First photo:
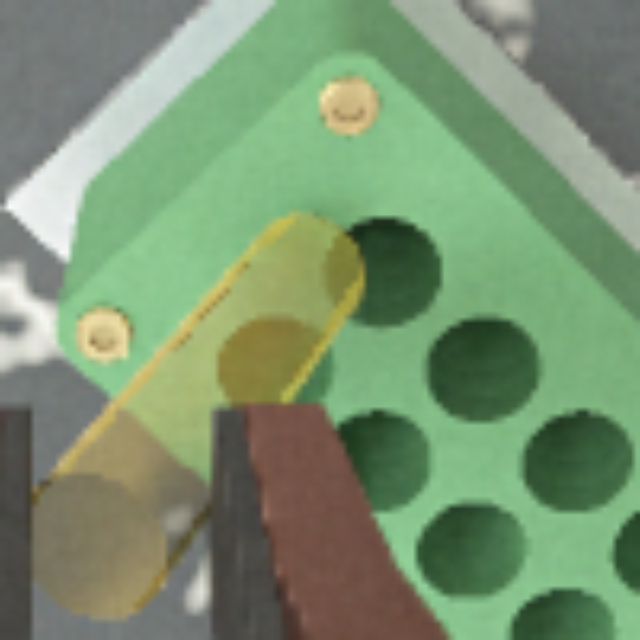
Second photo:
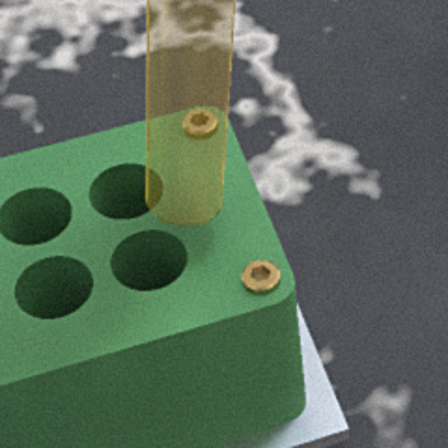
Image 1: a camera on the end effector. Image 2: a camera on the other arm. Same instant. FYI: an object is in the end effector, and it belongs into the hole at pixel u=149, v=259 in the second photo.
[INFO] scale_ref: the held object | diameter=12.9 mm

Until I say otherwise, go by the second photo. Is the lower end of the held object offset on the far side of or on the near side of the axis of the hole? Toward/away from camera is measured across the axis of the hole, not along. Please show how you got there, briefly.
The second photo: leading end at (184, 205), hole at (149, 259)
The first photo: leading end at (309, 268), hole at (383, 273)
Let g be the gap along the axis, d the offset away from the second photo's camera, and s the offset to the right in the second photo
s ≈ 8.1 mm
In the second photo it looks 7.4 mm out along the axis: 0.63 g + 0.77 d - 0.03 s = 7.4
In the first photo it looks -7.8 mm across the axis (right is positive): -0.86 d - 0.52 s = -7.8
Solving: g = 7.0 mm, d = 4.2 mm
Final answer: Far side
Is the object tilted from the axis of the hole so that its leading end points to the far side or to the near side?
Near side
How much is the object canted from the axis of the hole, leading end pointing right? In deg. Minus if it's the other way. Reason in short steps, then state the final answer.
Leading end at (184, 205)
30 mm back along its center line: (189, 44)
If it were straight, that would be at (153, 71)
The difference has a component of 42.6 px right
At about 6.72 px/mm, that's 42.6 / 6.72 = 6.3 mm
Its tail end leans asin(6.3 / 30) = 12° that way, so its leading end points left
Final answer: -12
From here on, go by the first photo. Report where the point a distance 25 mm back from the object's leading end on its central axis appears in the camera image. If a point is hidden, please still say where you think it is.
(245, 350)
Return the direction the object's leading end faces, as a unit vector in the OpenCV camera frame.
[0.35, -0.32, 0.88]
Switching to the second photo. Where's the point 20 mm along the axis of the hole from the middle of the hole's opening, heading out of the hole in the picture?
(126, 181)
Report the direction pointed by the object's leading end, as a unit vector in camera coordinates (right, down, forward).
[-0.15, 0.69, 0.71]
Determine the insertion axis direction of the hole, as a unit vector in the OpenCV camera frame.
[0.00, 0.51, 0.86]
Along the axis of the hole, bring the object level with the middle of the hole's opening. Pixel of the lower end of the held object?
(189, 231)
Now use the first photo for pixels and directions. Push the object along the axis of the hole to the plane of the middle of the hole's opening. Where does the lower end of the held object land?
(307, 245)
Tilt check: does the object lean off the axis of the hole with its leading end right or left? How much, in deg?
Right, 16°
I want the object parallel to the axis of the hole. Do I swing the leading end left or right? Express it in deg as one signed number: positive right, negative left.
-16
